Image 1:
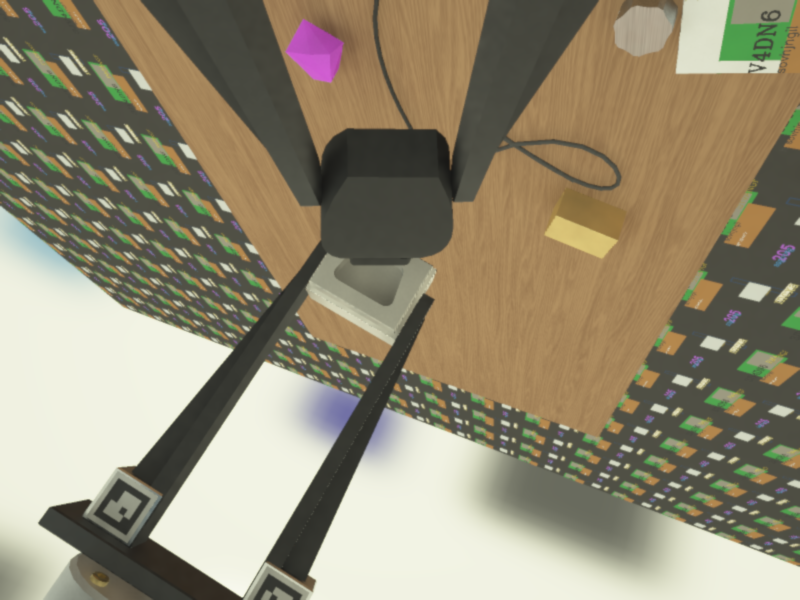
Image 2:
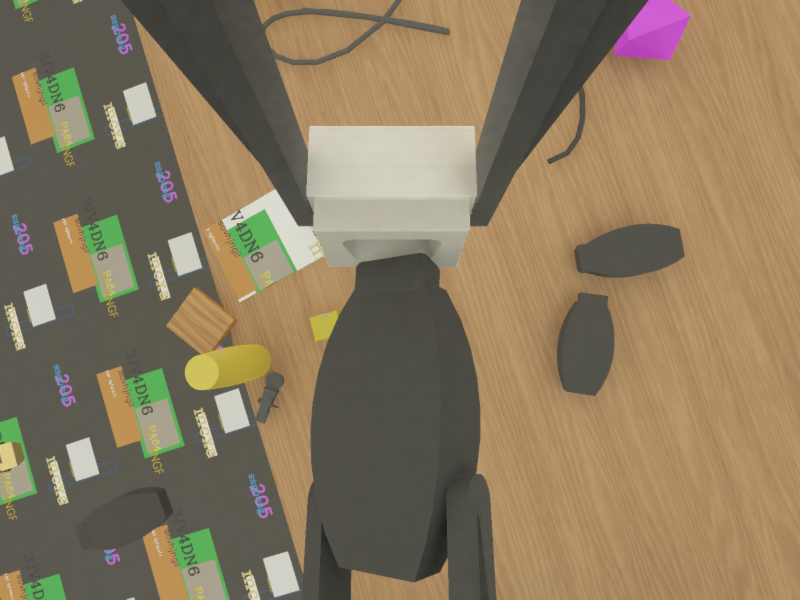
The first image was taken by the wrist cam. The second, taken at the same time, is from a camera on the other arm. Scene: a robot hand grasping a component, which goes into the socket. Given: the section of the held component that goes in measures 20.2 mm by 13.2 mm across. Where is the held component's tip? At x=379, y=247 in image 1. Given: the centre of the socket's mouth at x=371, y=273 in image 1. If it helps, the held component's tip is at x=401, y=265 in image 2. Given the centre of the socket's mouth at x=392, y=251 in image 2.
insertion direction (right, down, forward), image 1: [-0.04, 0.22, 0.97]
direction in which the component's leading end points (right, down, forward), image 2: [0.04, -0.97, 0.24]

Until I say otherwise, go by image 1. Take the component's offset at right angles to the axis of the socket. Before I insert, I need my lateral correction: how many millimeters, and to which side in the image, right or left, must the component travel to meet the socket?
2.8 mm, left

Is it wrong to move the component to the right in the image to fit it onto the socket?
Yes
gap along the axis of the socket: 0.6 mm
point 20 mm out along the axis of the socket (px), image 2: x=392, y=334
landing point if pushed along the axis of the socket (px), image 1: x=379, y=247

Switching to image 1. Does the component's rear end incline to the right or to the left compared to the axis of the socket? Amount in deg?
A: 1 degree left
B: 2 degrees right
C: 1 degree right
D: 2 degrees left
B

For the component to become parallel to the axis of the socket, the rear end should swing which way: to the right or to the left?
left
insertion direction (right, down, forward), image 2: [0.00, -0.97, 0.24]
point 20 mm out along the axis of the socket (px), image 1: x=370, y=255

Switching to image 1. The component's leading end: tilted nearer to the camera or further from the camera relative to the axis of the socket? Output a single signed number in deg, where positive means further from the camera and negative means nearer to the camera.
1
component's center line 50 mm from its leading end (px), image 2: x=393, y=473
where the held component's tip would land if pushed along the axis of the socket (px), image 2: x=401, y=262

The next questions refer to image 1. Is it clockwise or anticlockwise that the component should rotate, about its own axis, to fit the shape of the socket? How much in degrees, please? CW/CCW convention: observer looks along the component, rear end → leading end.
clockwise, 32 degrees

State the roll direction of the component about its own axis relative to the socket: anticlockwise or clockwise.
anticlockwise
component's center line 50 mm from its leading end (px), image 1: x=387, y=189

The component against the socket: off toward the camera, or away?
away

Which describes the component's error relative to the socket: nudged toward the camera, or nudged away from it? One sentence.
It's nudged away from the camera.
